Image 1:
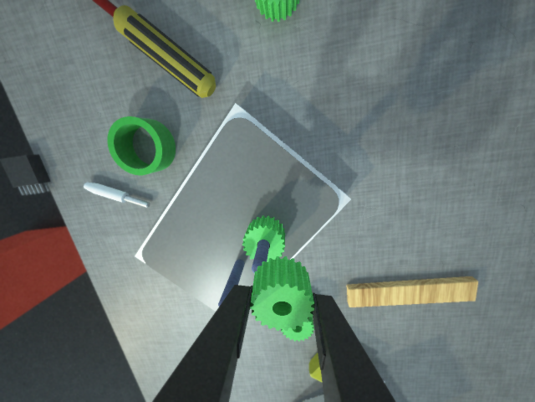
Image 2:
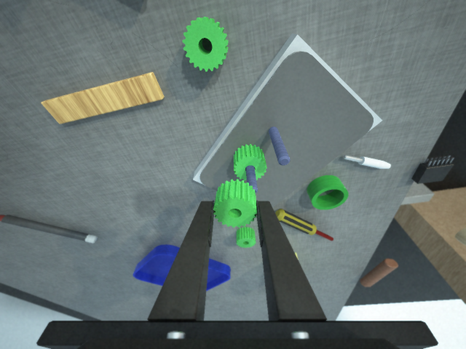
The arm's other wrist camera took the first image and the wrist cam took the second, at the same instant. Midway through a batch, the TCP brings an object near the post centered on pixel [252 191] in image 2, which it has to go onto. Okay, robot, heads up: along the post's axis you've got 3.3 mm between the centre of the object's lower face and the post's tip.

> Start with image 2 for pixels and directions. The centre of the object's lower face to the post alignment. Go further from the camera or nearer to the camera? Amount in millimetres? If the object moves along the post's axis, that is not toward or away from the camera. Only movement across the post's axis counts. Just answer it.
Further, 1.6 mm

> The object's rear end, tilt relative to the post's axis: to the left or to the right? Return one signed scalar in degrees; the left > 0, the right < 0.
2

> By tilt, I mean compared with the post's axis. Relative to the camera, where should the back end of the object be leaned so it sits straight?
Away from the camera

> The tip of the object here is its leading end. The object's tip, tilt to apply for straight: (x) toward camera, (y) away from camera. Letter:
x
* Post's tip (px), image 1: (258, 270)
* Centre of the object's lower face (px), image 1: (281, 278)
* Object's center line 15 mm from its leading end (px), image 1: (282, 306)
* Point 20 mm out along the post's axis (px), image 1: (251, 302)
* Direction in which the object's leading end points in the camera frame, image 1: [0.04, -0.38, 0.92]
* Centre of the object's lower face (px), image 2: (235, 194)
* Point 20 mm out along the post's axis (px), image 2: (255, 216)
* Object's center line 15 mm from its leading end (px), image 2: (235, 212)
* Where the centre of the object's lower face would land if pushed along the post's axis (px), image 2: (235, 191)
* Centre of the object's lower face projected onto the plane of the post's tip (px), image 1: (281, 274)

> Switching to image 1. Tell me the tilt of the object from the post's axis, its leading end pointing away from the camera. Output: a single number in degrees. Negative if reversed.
-5
